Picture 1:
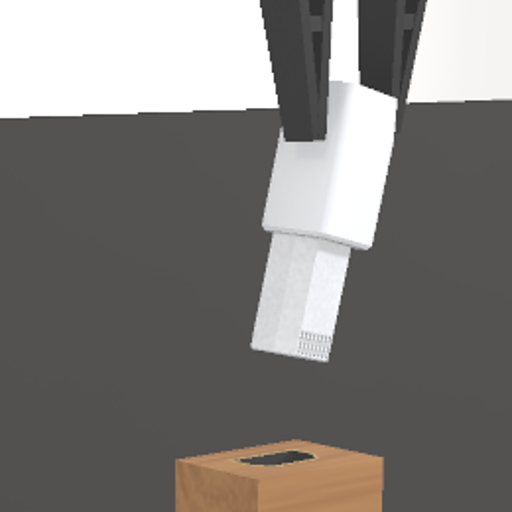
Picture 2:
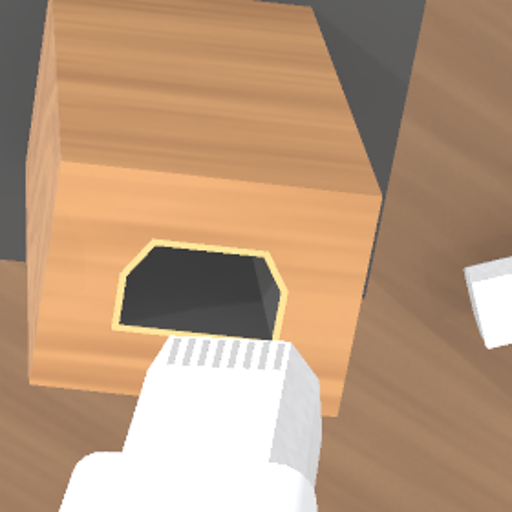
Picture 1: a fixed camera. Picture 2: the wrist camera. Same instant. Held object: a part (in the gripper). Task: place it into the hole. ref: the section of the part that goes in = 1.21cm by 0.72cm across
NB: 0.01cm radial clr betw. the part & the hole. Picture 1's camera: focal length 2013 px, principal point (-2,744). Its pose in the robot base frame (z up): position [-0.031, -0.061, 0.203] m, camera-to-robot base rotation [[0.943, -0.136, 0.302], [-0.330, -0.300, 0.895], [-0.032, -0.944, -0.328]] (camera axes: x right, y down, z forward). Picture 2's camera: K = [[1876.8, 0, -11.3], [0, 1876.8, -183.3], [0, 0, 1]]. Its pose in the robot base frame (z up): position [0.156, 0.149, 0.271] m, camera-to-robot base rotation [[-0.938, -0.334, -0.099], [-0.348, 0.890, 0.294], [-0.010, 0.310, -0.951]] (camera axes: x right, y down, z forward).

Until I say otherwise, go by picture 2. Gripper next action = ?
Swing the part's rear end 13° right and 5° farther from the camera, pivoting on its leading end. Turn it 12° clockwise, as seen from its rear end. Move the part 1.1 mm left and 2.8 mm farther from the camera. Then guide it straight in.
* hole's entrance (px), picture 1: (278,458)
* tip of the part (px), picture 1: (292,356)
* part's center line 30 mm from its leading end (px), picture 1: (333,156)
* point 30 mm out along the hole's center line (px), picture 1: (281,263)
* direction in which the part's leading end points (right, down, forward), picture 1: [-0.17, 0.96, 0.20]
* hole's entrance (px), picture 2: (202,292)
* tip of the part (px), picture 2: (233,382)
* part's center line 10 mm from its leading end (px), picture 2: (214,465)
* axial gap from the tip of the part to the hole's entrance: 16.4 mm
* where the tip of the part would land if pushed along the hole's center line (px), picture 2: (210,259)
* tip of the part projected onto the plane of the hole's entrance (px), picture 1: (290,461)

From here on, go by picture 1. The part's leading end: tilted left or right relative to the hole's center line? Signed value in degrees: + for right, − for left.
-11

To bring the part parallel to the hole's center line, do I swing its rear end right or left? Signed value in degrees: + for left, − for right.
11

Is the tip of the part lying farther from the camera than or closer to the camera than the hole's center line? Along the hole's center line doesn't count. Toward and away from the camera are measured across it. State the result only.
closer
